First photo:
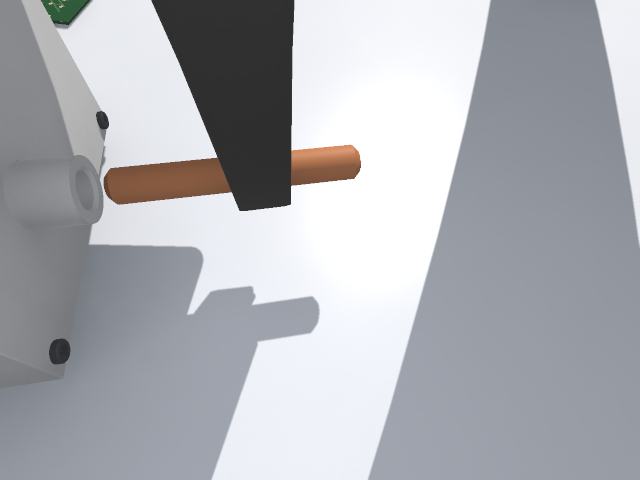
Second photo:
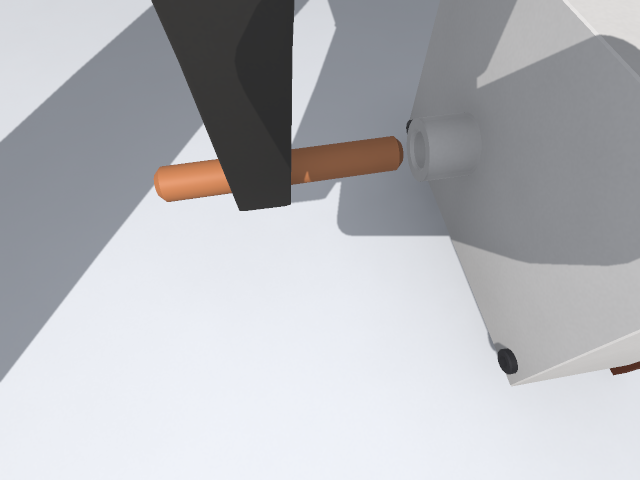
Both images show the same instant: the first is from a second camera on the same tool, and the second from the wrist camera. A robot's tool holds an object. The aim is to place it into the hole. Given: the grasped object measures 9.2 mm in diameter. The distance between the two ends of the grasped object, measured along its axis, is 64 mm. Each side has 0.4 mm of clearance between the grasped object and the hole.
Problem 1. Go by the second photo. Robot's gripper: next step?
It's lined up and straight, so guide it straight in.
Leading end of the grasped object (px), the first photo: [108, 187]
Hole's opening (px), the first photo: [87, 189]
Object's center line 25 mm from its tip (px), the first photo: [210, 176]
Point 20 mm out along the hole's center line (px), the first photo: [170, 181]
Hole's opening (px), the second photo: [417, 150]
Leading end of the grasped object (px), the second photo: [399, 152]
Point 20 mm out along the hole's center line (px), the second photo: [345, 159]
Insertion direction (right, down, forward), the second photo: [0.99, -0.14, 0.08]
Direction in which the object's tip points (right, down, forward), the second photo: [0.98, -0.15, 0.09]
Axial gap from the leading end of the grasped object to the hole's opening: 5.0 mm
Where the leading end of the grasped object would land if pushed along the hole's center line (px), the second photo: [417, 150]
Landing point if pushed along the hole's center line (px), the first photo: [87, 189]
